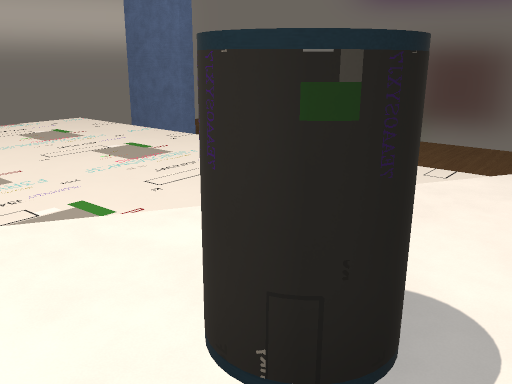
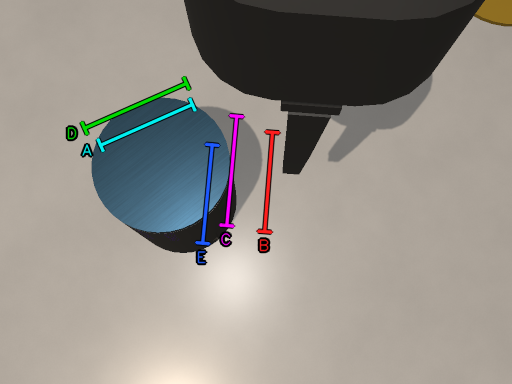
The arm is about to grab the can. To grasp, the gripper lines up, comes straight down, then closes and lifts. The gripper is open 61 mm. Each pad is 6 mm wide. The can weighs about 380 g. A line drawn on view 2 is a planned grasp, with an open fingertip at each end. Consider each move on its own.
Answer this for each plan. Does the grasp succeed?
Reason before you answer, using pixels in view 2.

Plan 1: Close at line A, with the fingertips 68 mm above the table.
Open fingertips: (100, 145) and (192, 104)
Way in: clear.
The fingers overlap it by 42 mm from their tips.
They meet a corner or a slope.
That's too steep for friction to hold.
Answer: No.

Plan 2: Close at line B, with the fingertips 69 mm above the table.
Open fingertips: (264, 231) and (272, 132)
Way in: clear.
Between the pads: nothing. They close 18 mm to the side of it.
Answer: No.
